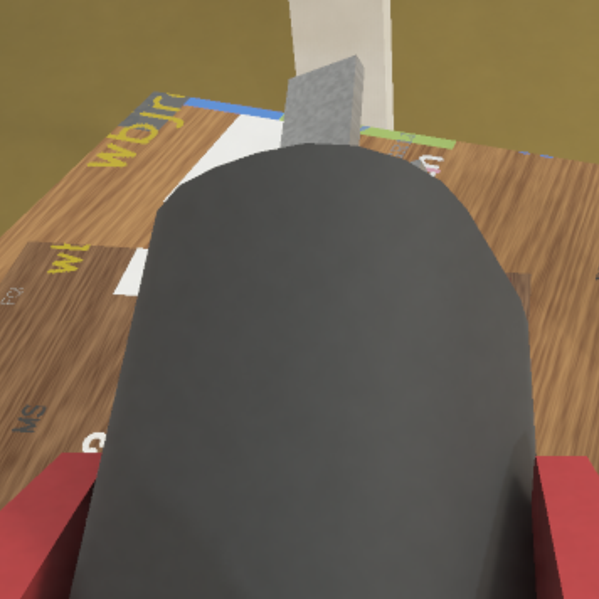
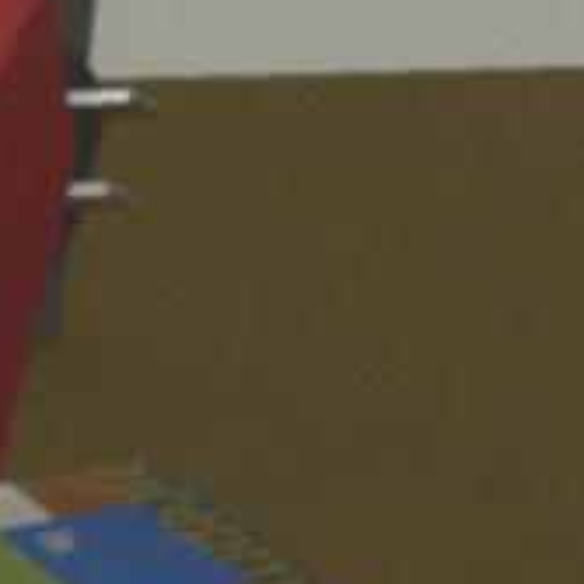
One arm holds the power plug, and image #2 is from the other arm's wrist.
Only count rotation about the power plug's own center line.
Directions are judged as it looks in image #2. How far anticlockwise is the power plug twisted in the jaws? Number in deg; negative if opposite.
-24
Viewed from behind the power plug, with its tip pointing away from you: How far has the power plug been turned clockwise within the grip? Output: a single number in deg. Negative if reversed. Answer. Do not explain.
-24
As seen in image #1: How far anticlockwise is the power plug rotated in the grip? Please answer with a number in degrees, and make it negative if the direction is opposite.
24
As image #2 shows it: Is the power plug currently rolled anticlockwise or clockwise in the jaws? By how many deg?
clockwise, 24 deg
